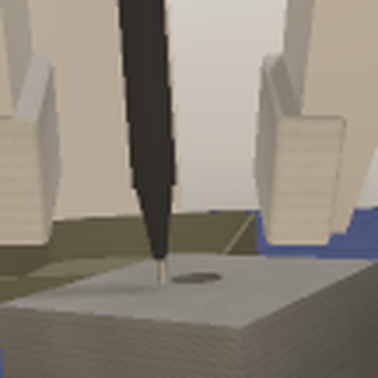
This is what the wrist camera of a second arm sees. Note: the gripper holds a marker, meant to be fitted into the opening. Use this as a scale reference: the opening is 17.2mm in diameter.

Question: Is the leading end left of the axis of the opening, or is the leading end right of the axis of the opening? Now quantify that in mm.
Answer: 10.6 mm left

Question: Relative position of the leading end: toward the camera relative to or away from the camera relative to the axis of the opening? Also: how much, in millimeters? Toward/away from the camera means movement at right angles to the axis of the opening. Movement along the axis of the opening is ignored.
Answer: Unclear from this view: probably between 28.0 mm toward and 3.0 mm toward. A closer look or another angle would help.

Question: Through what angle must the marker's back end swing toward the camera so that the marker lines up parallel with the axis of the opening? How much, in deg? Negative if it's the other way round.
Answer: 0
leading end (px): (161, 284)
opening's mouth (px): (195, 278)
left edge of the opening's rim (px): (168, 280)
